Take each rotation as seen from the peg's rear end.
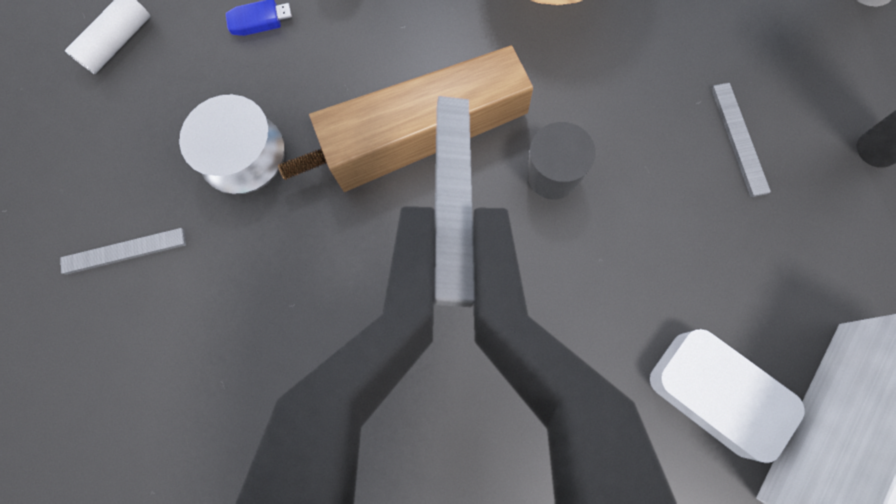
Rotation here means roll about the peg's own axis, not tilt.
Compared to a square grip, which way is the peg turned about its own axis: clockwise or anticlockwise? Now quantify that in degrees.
clockwise, 8°
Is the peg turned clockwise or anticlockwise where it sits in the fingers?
clockwise
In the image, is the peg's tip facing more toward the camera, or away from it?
away
